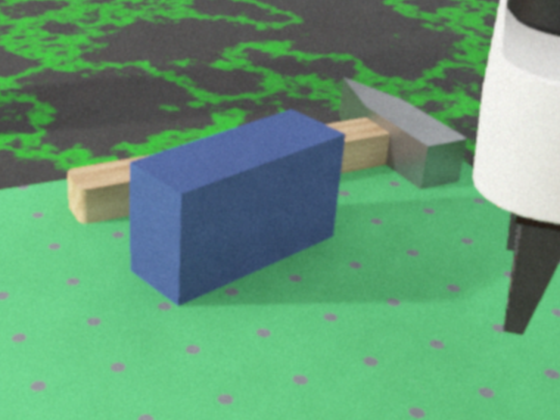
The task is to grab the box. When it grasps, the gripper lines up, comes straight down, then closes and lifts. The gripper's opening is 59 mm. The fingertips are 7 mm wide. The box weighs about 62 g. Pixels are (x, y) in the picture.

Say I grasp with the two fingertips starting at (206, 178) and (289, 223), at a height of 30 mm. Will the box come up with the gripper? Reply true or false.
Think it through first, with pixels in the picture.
Way in: clear.
The fingers overlap it by 30 mm from their tips.
Width at the pads: 38 mm
Once gripped, the pads press on it head-on.
Weight: about 62 g
Center of mass: (238, 201), 4 mm horizontally from the middle of where it's gripped
The pads can hold that.
Answer: true
